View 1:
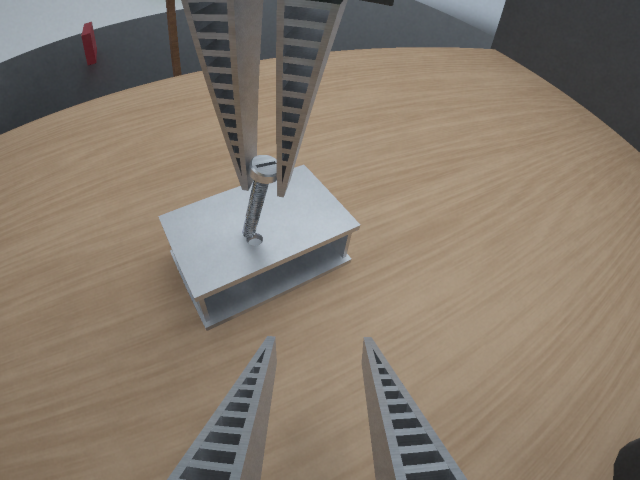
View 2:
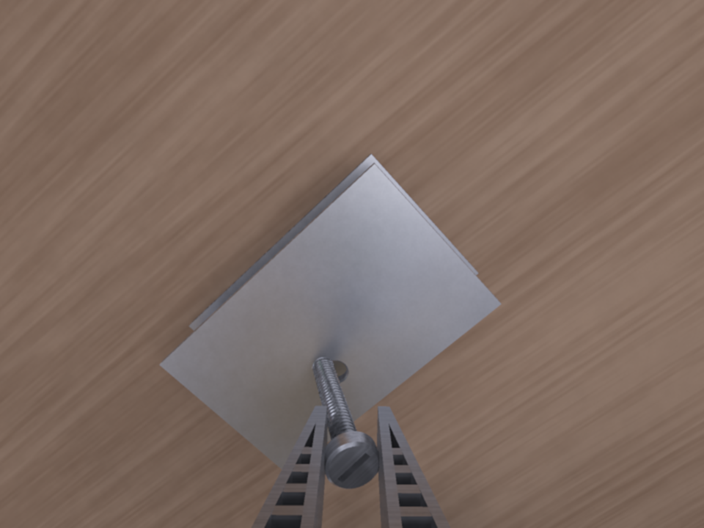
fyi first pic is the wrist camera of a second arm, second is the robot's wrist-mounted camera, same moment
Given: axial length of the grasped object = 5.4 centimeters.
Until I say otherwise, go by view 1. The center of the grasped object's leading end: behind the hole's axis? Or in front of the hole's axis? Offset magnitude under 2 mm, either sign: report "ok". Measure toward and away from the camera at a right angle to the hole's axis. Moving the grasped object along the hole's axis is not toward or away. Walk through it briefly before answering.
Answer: View 1: tip at (248, 233), hole at (254, 239)
View 2: tip at (322, 366), hole at (335, 372)
Let g be the gap along the axis, d the offset away from view 1's camera, and s the offset to the right in view 1
s ≈ -3.3 mm
In view 1 it looks 3.9 mm out along the axis: 0.65 g + 0.76 d + 0.01 s = 3.9
In view 2 it looks -1.8 mm out along the axis: 0.49 g - 0.79 d - 0.36 s = -1.8
Solving: g = 0.9 mm, d = 4.4 mm
Final answer: Behind

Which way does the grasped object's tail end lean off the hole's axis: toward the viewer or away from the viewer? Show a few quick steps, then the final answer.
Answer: If it were straight, the grasped object would be seen about 42° from end-on
It's seen about 37° from end-on
Its tail end leans 42 - 37 = 5° toward the viewer, so its tip points away from the viewer
Final answer: Toward

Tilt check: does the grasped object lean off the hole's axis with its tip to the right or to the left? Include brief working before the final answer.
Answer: Tip at (248, 233)
50 mm back along its center line: (264, 170)
If it were straight, that would be at (243, 163)
The difference has a component of 20.2 px to the right
At about 2.1 px/mm, that's 20.2 / 2.1 = 9.6 mm
Its tail end leans asin(9.6 / 50) = 11° that way, so its tip points to the left
Final answer: Left

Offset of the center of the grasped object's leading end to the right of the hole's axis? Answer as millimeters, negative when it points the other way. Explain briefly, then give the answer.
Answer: Tip at (248, 233), hole at (254, 239)
Gap along the axis ≈ 0.9 mm
Pushed straight in, it lands at (248, 234)
Its miss has a component of 5.8 px to the left
Scale that way ≈ 1.73 px/mm
Offset = 5.8 / 1.73 = 3.4 mm
Final answer: -3.4
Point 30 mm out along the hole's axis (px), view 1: (252, 201)
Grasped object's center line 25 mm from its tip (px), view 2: (334, 405)
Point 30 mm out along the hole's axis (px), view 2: (331, 420)
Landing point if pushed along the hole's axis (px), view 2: (322, 364)

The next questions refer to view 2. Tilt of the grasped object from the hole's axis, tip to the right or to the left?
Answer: Left
